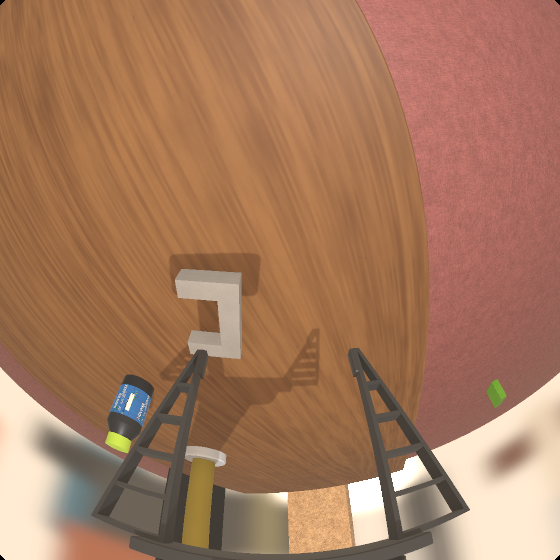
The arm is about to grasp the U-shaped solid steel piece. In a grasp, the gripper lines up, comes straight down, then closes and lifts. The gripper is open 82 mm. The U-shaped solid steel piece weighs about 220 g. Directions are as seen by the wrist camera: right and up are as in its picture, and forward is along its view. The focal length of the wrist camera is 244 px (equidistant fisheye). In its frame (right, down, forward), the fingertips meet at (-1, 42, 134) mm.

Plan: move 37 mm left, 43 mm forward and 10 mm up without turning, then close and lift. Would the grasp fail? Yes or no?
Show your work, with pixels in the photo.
Open fingertips: (178, 321) and (284, 323)
Their height above the table: 11 mm
Way in: clear.
The fingers overlap it by 3 mm from their tips.
Width at the pads: 14 mm
Once gripped, the pads press on it about 5° from head-on.
Weight: about 220 g
Center of mass: (218, 318), 10 mm horizontally from the middle of where it's gripped
The pads can hold that.
Answer: No
